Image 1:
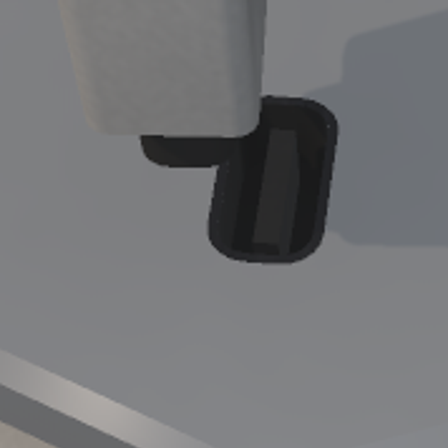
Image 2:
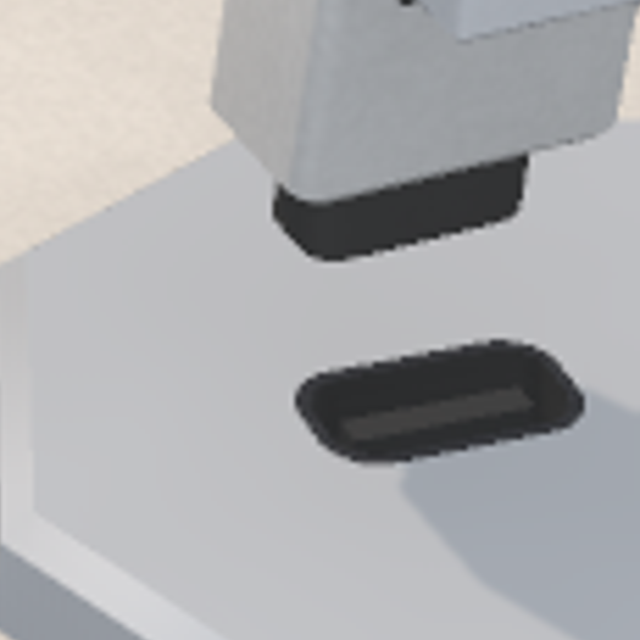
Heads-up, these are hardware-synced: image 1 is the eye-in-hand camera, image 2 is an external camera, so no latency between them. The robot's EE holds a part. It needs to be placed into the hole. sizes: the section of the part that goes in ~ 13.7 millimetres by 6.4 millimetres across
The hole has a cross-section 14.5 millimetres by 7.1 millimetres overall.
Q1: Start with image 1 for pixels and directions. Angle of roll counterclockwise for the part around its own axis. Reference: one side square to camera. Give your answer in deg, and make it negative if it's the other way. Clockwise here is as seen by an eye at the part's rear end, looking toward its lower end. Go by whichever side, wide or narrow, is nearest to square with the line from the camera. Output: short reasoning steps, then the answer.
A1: Across its lower end, its midline runs from (147, 91) to (240, 93)
Square to the camera, that would run from (147, 98) to (239, 87)
So it's rolled about 10° clockwise
So: -10
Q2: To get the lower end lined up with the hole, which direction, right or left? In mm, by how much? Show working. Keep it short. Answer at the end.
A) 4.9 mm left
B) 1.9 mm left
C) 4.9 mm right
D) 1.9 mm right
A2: Lower end at (193, 92), hole at (273, 178)
Gap along the axis ≈ 10.2 mm
Pushed straight in, it lands at (209, 193)
Its miss has a component of 65.8 px left
Scale that way ≈ 13.43 px/mm
Offset = 65.8 / 13.43 = 4.9 mm
So: C
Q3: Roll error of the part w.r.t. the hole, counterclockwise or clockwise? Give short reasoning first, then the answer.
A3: Across its lower end, its midline runs from (147, 91) to (240, 93)
Matched to the hole, that would run from (148, 89) to (239, 96)
So it's rolled about 4° counterclockwise
So: counterclockwise
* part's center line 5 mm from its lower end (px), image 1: (185, 36)
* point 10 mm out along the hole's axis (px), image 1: (263, 78)
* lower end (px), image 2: (396, 212)
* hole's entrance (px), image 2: (439, 402)
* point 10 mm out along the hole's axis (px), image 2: (464, 255)
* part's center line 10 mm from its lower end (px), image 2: (420, 61)
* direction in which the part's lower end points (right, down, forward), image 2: [-0.03, 0.76, 0.65]
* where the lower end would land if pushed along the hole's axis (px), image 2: (371, 360)
